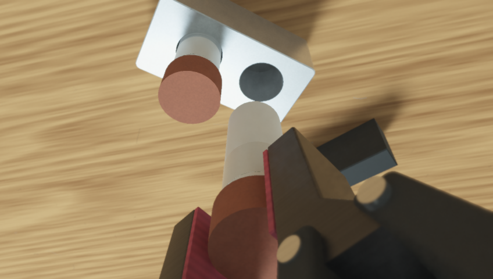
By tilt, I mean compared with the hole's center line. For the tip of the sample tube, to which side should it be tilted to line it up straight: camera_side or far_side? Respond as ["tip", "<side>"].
["tip", "camera_side"]

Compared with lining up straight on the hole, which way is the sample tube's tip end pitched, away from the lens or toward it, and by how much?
Away from the lens, 11°

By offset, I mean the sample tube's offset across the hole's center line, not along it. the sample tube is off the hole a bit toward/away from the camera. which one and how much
toward, 7.1 mm

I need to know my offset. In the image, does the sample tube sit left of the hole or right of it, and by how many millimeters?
Left of it, 3.5 mm

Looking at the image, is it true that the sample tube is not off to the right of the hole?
Yes

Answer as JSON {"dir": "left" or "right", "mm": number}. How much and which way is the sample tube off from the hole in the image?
{"dir": "left", "mm": 3.5}
